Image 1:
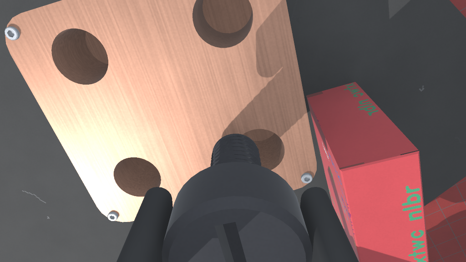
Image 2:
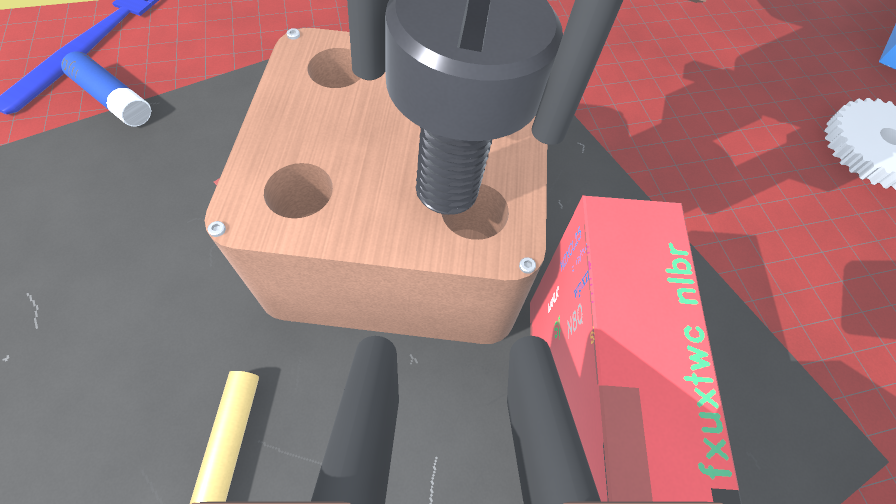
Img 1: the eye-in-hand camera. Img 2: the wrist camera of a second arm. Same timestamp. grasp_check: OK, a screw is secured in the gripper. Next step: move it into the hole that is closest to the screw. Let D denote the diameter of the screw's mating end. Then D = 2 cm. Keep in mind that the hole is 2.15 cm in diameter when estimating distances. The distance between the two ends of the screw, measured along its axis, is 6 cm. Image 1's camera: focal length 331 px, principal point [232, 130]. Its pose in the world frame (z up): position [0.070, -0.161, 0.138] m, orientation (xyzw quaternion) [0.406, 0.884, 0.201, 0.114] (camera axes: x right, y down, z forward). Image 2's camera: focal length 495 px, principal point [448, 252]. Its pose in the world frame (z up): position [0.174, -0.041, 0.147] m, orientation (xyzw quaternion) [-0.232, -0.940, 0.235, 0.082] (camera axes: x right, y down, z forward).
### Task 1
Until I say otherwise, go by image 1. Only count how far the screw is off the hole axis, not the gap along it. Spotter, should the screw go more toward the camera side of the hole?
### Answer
No
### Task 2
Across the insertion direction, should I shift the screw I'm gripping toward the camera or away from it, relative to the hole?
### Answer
I should shift it away from the camera.
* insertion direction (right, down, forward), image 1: [0.04, -0.45, 0.89]
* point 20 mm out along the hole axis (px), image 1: [261, 178]
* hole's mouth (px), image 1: [259, 151]
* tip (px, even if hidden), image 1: [235, 154]
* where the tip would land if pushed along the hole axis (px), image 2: [446, 198]
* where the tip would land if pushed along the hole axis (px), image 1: [235, 149]
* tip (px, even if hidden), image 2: [447, 190]
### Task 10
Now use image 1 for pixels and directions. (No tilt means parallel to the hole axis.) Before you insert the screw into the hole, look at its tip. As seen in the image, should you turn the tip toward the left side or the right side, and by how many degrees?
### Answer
The right side, 2 degrees
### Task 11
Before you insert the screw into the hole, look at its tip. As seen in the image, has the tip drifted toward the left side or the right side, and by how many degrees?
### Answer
The left side, 2 degrees
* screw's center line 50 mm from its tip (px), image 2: [469, 53]
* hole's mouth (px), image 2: [475, 210]
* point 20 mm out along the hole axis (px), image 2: [481, 170]
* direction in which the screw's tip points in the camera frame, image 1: [0.00, -0.39, 0.92]
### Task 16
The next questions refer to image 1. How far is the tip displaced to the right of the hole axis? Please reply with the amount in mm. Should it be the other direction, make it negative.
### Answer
-10.0
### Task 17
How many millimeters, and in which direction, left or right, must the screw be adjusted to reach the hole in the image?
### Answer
10.0 mm, right
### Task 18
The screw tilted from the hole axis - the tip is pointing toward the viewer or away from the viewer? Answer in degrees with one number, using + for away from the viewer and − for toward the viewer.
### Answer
4
